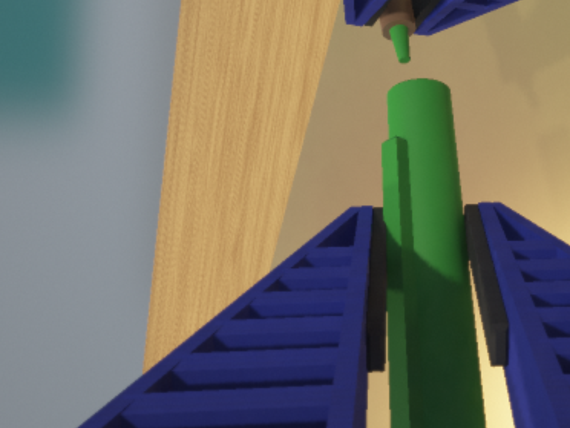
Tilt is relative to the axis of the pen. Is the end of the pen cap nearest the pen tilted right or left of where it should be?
right
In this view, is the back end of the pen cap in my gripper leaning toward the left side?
Yes
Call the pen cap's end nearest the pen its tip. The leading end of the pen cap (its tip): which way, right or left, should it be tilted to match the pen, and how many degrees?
Left, 6°
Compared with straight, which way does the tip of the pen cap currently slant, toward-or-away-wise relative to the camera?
Toward the camera
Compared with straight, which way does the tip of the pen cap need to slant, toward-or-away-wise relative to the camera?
Away from the camera
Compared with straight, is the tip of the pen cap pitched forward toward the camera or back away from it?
The tip is pitched forward toward the camera.
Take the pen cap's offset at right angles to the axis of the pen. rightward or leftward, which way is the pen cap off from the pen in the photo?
rightward
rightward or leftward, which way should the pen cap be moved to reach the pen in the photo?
leftward
